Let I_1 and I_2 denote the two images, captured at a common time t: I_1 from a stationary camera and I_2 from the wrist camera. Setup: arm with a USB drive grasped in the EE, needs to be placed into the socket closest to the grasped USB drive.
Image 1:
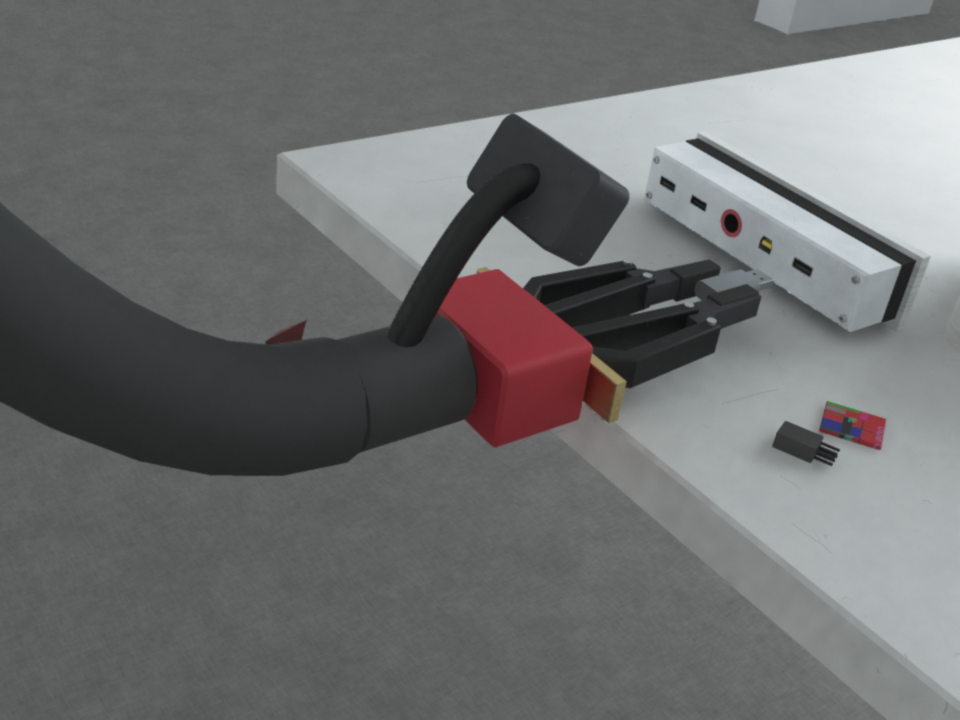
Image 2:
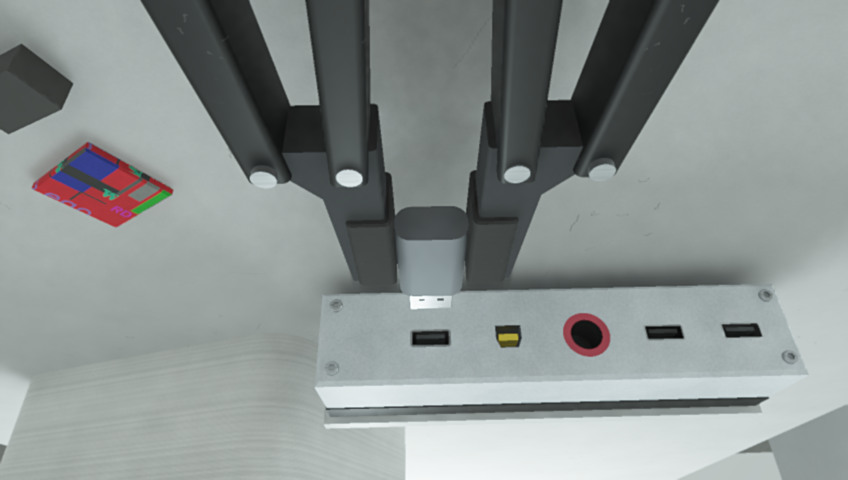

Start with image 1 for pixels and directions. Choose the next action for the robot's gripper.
It's lined up and straight, so push it straight in.
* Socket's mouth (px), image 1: x=802, y=267
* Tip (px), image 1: x=764, y=278
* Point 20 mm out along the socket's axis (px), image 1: x=775, y=274
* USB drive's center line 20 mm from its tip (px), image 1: x=736, y=285
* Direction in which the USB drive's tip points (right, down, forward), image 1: [0.82, -0.24, 0.52]
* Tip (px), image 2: x=430, y=301
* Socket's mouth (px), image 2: x=430, y=338
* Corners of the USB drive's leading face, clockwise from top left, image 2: x=410, y=294, x=450, y=293, x=451, y=307, x=410, y=308
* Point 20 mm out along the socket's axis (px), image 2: x=430, y=313
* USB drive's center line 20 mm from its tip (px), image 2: x=431, y=267
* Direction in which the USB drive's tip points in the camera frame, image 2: [0.01, 0.52, 0.85]
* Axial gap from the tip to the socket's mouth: 28.0 mm
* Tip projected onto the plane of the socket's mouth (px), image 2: x=430, y=337
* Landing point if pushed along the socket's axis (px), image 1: x=802, y=267
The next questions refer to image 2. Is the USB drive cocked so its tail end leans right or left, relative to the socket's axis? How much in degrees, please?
0.0°
